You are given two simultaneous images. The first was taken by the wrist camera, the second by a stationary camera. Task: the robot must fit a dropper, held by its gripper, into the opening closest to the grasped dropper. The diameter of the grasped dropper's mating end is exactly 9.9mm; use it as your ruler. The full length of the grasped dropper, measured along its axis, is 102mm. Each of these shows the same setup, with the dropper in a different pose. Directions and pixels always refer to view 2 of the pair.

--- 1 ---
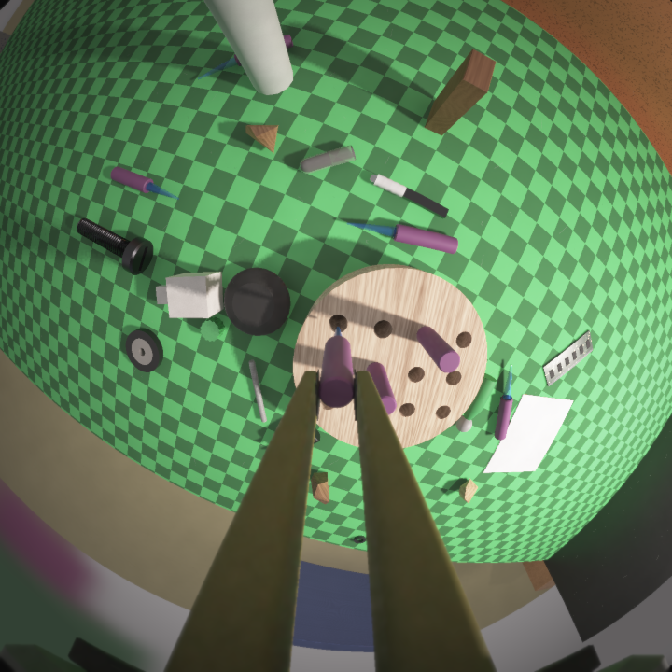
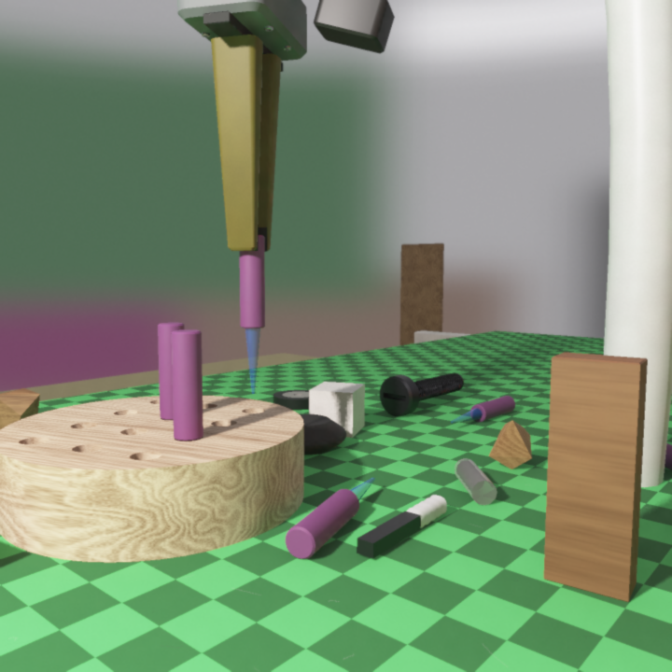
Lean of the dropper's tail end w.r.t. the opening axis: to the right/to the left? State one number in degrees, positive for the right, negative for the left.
0
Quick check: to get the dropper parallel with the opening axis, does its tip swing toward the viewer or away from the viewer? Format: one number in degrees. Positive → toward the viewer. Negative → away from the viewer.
0
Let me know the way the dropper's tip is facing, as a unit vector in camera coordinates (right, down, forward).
[0.00, 1.00, 0.10]
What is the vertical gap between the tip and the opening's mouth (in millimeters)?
11.3

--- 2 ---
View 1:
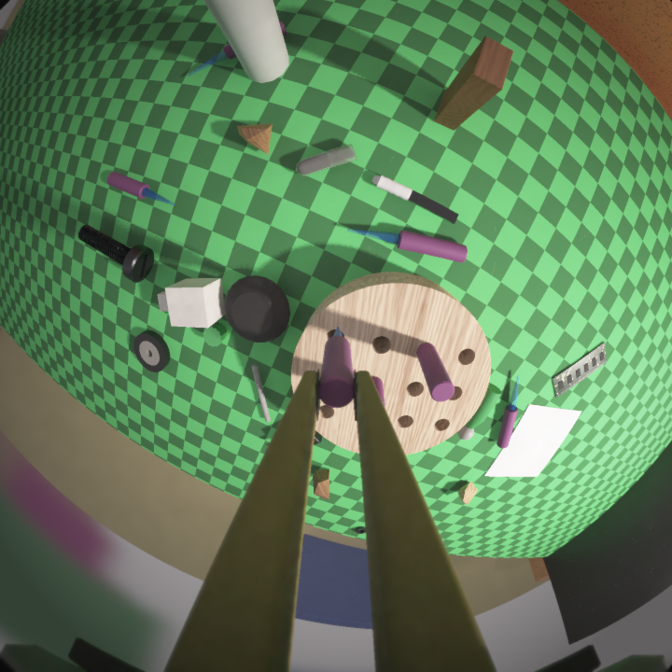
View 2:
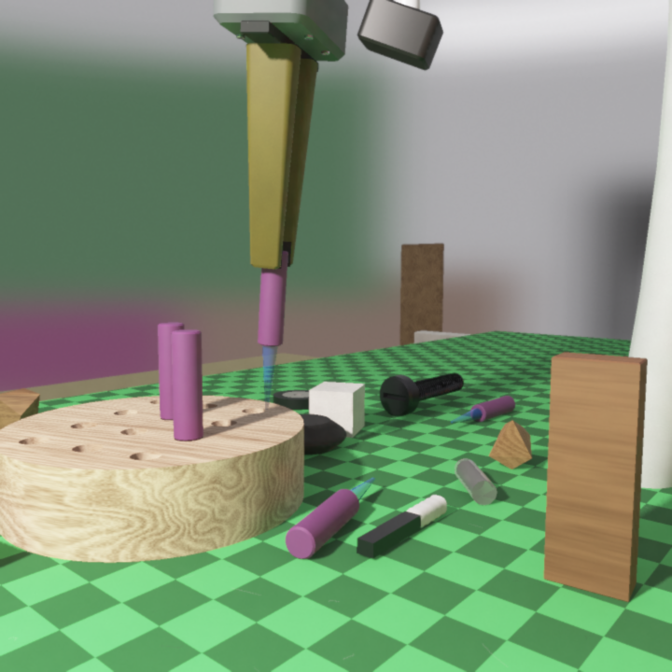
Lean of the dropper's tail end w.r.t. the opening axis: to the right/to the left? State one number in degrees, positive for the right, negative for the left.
3
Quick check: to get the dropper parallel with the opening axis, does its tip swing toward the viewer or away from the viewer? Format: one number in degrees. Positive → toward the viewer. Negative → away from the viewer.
6
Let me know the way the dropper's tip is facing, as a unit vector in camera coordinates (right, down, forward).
[-0.07, 0.98, 0.19]
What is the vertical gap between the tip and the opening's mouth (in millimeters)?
2.0

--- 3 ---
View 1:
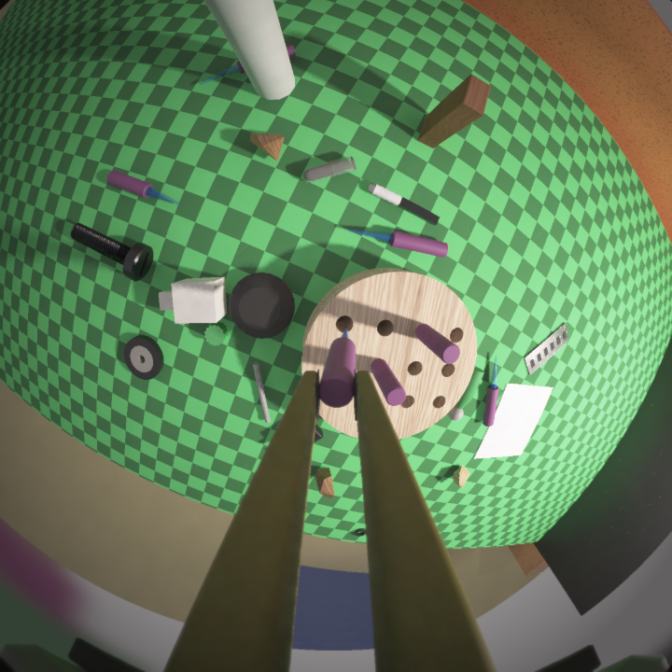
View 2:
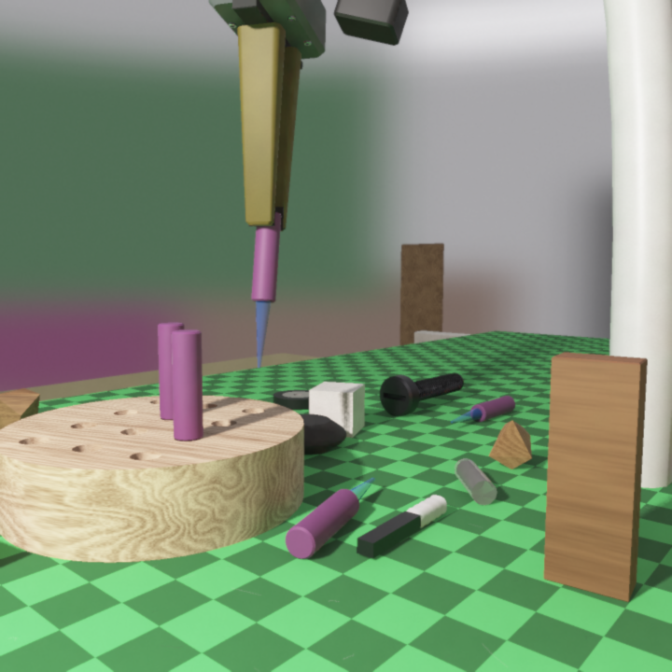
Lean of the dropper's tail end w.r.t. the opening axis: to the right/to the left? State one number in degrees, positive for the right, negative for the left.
4
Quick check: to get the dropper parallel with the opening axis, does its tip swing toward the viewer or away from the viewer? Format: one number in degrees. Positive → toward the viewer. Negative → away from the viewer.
-9
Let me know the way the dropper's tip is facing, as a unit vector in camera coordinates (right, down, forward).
[-0.06, 1.00, -0.06]
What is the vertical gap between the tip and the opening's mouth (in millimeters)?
28.2
